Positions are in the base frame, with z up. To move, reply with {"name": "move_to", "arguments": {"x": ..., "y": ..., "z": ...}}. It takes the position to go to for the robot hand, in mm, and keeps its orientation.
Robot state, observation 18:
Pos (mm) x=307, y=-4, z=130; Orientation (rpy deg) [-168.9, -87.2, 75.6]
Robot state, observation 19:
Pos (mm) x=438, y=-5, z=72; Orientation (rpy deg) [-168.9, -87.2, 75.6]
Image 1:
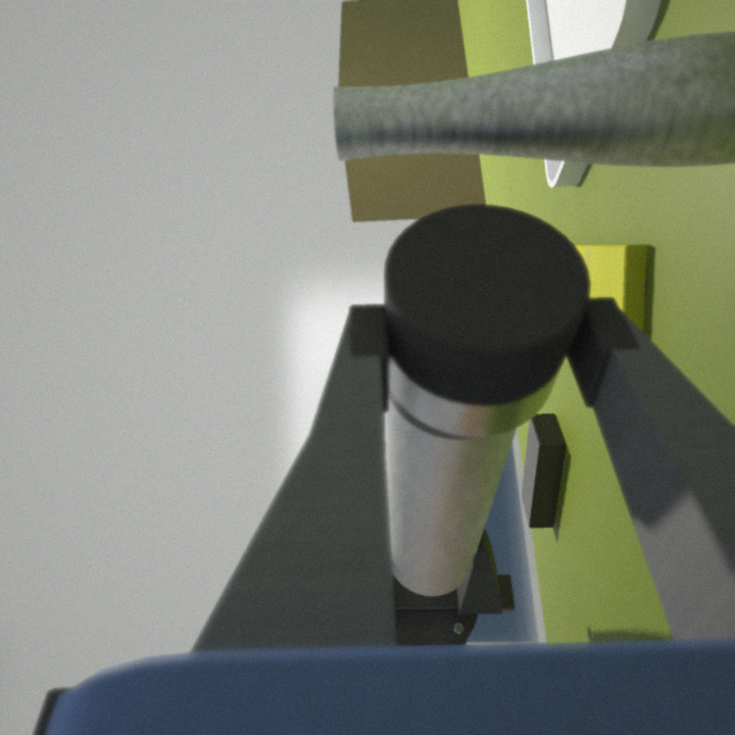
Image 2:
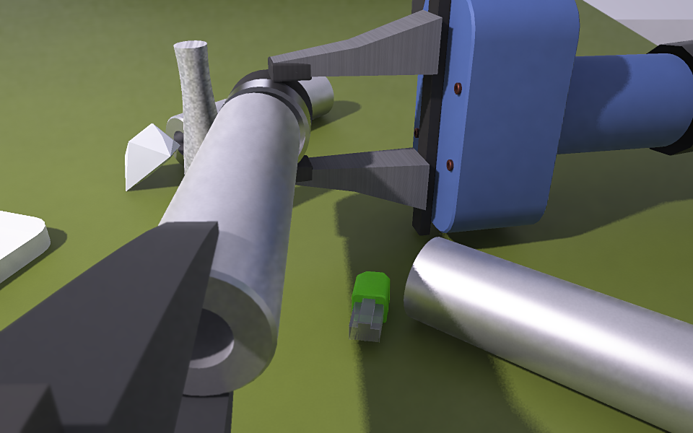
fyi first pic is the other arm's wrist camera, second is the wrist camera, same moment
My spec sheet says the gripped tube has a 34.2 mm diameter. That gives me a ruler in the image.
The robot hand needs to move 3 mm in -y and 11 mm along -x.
{"name": "move_to", "arguments": {"x": 427, "y": -8, "z": 72}}
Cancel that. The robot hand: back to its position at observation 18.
{"name": "move_to", "arguments": {"x": 307, "y": -4, "z": 130}}
